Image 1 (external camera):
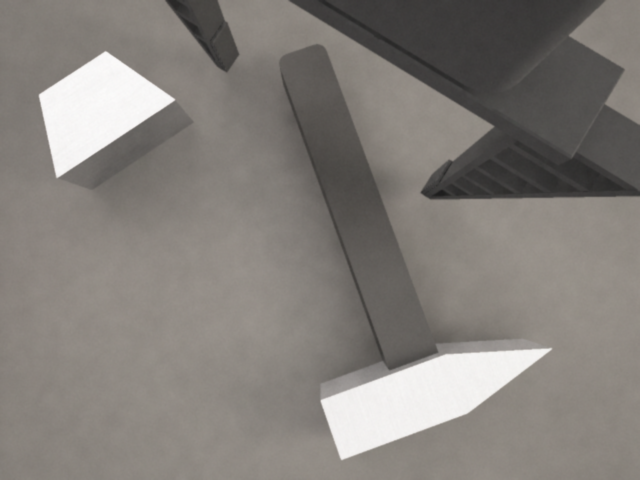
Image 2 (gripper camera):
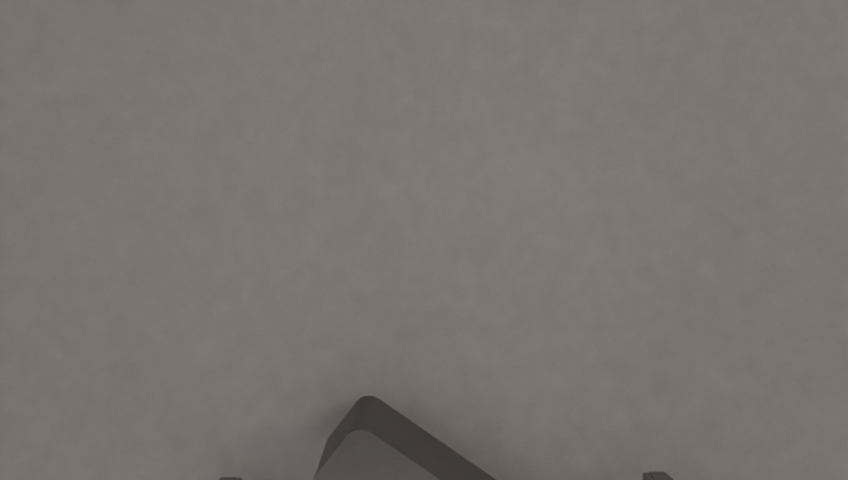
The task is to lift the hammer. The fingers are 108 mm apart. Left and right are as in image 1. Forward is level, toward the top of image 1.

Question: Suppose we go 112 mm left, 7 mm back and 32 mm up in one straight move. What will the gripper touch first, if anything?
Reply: The hammer
